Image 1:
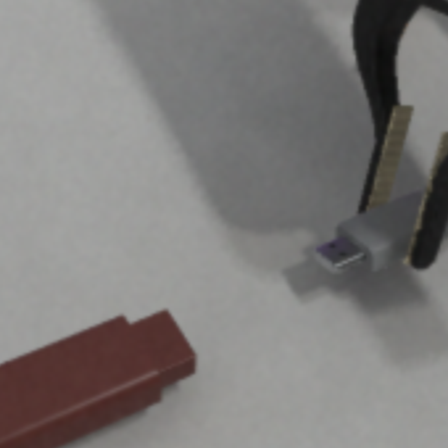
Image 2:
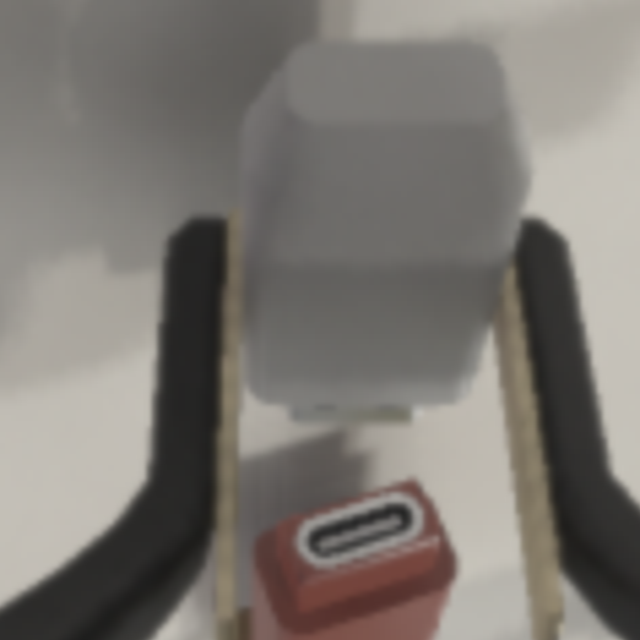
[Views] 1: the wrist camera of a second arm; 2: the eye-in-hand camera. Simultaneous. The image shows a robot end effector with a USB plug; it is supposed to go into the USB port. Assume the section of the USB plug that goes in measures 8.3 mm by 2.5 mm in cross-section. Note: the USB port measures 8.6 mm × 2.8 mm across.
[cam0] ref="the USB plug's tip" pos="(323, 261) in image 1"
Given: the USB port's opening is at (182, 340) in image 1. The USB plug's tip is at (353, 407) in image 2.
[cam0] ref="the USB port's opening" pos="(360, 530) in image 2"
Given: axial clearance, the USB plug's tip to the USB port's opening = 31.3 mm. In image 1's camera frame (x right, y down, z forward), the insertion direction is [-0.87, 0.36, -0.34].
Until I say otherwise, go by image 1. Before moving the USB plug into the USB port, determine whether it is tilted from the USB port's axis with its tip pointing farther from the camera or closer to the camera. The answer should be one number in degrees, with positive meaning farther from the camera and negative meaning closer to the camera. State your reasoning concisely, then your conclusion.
Tip at (323, 261)
20 mm back along its center line: (408, 224)
If it were straight, that would be at (408, 225)
The difference has a component of 0.8 px closer to the camera
At about 2.71 px/mm, that's 0.8 / 2.71 = 0.3 mm
Its back end leans asin(0.3 / 20) = 1° that way, so its tip points farther from the camera
Answer: 1
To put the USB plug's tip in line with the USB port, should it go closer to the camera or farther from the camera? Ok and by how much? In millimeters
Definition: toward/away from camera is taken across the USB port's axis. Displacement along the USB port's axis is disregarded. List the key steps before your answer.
Image 1: tip at (323, 261), USB port at (182, 340)
Image 2: tip at (353, 407), USB port at (360, 530)
Let g be the gap along the axis, d the offset away from image 1's camera, and s the offset downward in image 1
s ≈ -3.2 mm
In image 1 it looks 30.2 mm out along the axis: 0.96 g - 0.27 d = 30.2
In image 2 it looks -1.6 mm across the axis (right is positive): -0.87 d + 0.5 s = -1.6
Solving: g = 31.5 mm, d = 0.0 mm
Answer: 0.0 mm
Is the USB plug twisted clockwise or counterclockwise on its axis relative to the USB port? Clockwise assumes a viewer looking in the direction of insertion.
clockwise
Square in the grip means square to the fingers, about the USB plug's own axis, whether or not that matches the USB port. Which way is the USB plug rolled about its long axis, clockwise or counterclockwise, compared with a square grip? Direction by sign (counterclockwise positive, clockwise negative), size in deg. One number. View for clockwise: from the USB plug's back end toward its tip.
0
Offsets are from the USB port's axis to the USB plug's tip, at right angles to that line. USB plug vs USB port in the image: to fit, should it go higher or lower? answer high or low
low
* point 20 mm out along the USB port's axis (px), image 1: (278, 299)
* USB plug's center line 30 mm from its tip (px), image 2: (384, 172)
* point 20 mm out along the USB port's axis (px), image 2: (375, 438)
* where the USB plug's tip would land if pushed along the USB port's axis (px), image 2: (333, 558)
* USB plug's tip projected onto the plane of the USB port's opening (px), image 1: (175, 323)
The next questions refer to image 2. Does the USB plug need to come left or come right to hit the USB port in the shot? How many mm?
Right, 1.7 mm
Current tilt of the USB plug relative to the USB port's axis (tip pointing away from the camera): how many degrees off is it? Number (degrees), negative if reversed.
1
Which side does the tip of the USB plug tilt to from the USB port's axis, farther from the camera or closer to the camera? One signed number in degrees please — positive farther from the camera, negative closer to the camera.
1
